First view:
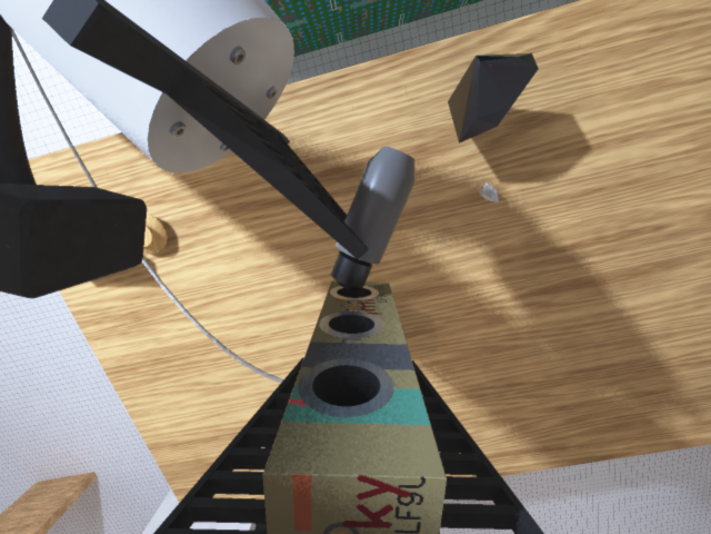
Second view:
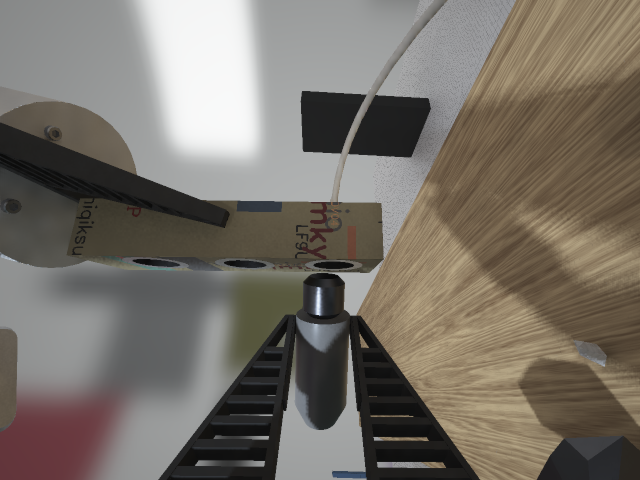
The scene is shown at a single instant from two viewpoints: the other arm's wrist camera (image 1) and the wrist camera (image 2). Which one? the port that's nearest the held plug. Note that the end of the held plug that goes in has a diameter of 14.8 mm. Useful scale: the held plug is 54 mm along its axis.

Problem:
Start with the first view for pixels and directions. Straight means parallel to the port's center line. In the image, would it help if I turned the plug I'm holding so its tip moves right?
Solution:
Yes
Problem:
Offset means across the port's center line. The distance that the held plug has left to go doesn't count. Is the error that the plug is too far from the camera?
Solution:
No
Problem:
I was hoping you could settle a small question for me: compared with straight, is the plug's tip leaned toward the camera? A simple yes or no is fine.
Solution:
No
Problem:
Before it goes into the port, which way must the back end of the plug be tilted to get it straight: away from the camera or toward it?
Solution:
The back end must be tilted 2° away from the camera.
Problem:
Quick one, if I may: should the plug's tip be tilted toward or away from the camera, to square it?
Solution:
Toward
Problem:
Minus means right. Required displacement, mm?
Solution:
-3.8 mm
